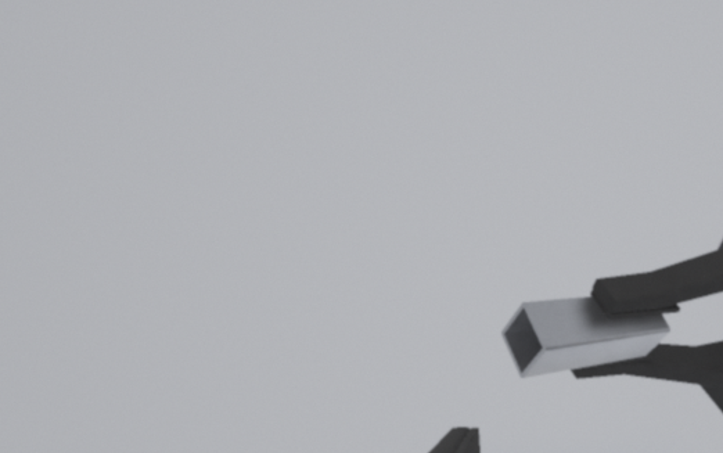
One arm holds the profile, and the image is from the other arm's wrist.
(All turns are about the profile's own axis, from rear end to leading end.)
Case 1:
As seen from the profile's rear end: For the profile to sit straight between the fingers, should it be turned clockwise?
Yes
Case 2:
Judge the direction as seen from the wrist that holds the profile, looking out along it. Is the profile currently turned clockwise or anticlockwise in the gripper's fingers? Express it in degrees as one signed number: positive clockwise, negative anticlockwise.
-14
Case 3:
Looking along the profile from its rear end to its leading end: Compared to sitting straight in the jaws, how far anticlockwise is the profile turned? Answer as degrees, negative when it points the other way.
14
